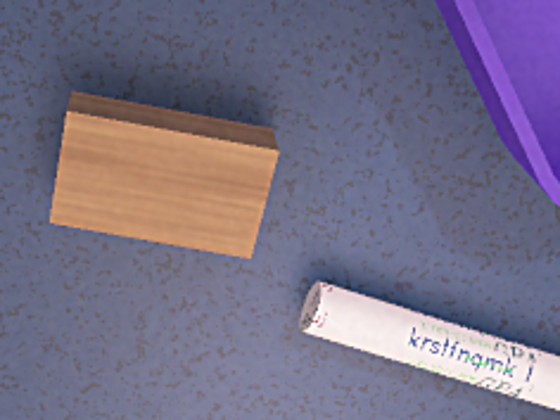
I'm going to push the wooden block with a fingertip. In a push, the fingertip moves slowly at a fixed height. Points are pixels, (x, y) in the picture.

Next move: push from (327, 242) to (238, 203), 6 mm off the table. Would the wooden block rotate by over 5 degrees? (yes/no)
no

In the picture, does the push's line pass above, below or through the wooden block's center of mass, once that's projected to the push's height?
Through it

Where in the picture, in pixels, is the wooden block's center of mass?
(161, 175)

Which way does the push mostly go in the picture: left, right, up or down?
left
